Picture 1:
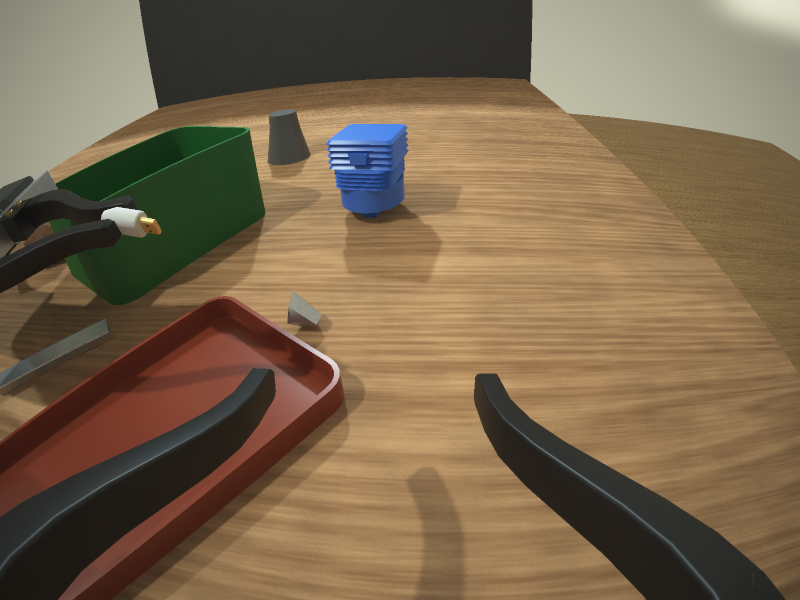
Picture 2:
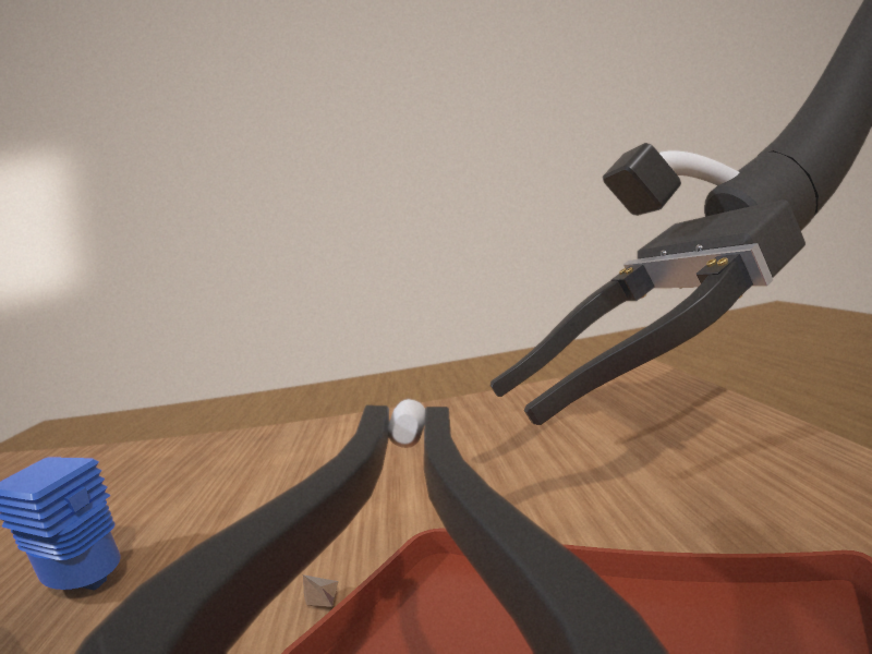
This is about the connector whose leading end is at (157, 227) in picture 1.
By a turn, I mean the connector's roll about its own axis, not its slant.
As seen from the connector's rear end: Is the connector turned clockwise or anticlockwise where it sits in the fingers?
Clockwise

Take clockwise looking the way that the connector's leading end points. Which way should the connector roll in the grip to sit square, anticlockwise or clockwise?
Anticlockwise

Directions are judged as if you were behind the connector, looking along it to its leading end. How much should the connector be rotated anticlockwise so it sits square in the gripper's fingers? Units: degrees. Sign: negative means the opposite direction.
16

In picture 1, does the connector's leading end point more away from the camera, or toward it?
Toward

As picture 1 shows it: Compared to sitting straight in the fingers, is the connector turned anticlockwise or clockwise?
Anticlockwise
